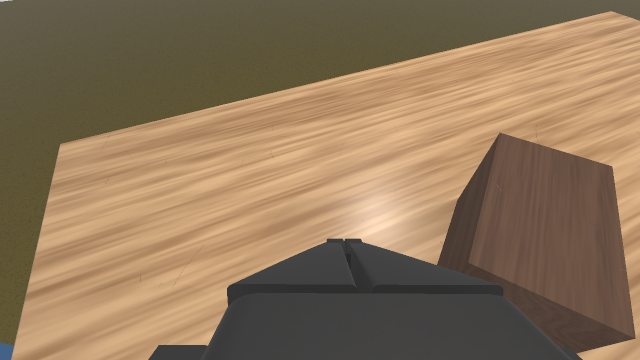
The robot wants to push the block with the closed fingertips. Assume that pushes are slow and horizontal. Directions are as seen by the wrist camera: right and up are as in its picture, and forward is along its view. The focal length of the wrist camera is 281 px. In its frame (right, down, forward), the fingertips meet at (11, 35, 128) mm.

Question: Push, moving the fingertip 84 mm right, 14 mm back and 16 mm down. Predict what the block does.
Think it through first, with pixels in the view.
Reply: The push goes from (343, 256) to (553, 303).
In the view, it goes mostly right.
The center of mass is at (512, 242). Projected to the push's height, it's at (524, 231).
The push's line passes below the center of mass.
Pushing right, below the center of mass, turns it counterclockwise.
Answer: It slides, and turns counterclockwise by about 40° (seen from above).
